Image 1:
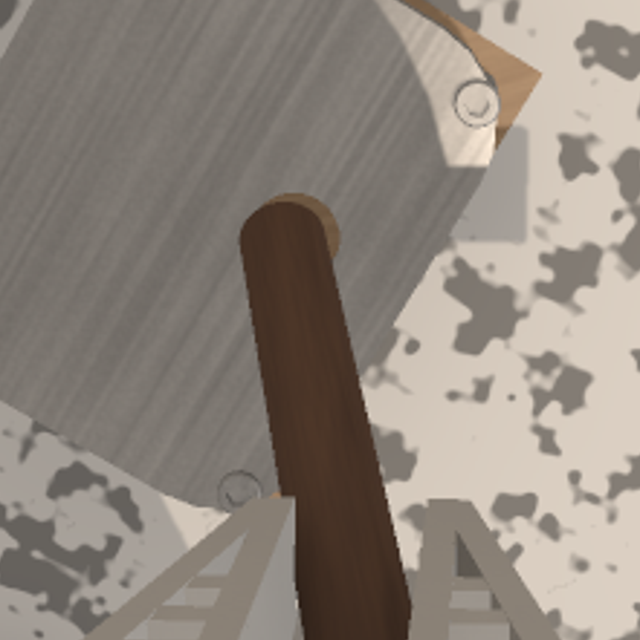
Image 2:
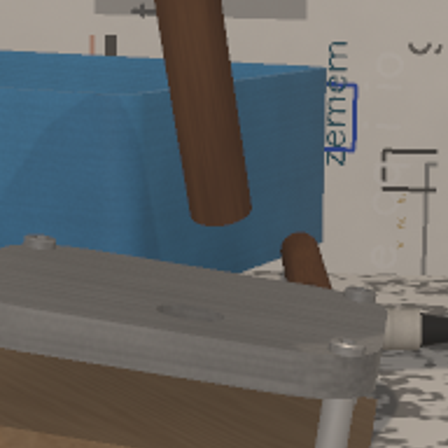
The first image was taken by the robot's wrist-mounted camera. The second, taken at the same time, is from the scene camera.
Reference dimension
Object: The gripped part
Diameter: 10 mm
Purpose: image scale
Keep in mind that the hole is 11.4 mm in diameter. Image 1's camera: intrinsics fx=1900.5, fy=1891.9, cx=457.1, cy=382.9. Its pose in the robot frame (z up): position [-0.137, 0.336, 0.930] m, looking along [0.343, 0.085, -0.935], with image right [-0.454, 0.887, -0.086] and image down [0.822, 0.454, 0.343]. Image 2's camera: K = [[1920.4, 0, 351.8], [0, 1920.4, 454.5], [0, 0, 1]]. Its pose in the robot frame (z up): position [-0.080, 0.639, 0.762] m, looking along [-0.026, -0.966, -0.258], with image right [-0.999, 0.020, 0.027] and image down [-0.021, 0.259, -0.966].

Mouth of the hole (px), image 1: (294, 237)
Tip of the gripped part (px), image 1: (282, 238)
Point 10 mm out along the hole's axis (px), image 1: (286, 251)
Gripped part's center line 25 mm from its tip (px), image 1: (306, 362)
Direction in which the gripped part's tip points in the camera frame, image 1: [-0.18, -0.59, 0.79]
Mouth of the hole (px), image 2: (190, 312)
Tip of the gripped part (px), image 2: (221, 211)
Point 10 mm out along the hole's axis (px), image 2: (198, 252)
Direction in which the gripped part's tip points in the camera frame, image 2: [0.10, 0.80, 0.59]
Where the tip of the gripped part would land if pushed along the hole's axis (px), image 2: (206, 314)
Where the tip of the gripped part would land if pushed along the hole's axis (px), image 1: (297, 216)
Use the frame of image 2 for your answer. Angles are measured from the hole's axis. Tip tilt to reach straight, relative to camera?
21° toward the camera.
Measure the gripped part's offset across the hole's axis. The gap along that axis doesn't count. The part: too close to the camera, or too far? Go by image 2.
Too far
